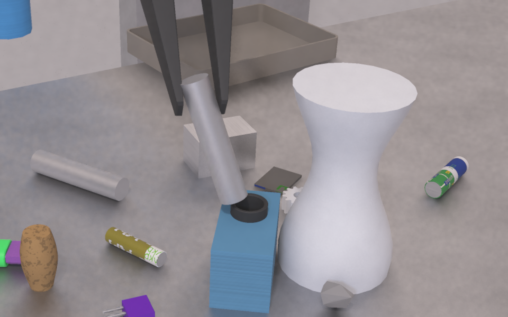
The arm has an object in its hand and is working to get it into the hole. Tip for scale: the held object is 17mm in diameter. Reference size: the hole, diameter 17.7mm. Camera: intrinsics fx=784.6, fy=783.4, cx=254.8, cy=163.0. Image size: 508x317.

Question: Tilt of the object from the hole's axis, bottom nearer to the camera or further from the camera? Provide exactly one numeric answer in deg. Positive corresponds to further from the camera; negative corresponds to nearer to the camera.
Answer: -7

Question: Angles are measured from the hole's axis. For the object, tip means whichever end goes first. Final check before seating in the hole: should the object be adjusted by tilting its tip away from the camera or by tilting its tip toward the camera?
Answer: It should be adjusted by tilting its tip 7° away from the camera.

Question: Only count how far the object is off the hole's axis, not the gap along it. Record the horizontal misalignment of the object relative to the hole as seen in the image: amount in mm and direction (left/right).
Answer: 9.4 mm left

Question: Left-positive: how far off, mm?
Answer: 9.4 mm

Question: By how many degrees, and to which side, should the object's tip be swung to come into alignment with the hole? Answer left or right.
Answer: 20 degrees, left

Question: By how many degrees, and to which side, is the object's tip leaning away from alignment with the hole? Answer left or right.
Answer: 20 degrees, right

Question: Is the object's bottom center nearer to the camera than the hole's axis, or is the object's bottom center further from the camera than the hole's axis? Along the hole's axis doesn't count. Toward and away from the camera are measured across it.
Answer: Nearer

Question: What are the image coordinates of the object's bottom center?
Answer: (233, 197)

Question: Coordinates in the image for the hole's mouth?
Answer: (249, 202)

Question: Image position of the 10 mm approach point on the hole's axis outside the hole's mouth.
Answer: (250, 188)

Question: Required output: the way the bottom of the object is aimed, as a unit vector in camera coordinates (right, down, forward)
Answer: [0.29, 0.89, 0.36]

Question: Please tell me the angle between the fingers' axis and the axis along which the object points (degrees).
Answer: 47°

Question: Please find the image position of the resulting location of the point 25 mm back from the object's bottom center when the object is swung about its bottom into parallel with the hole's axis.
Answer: (235, 160)

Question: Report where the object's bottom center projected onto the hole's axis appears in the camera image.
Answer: (249, 196)

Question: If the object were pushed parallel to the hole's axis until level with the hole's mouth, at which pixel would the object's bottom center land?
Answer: (233, 203)

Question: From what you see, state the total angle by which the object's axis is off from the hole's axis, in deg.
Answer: 21°

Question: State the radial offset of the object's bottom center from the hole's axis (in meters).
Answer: 0.0096 m
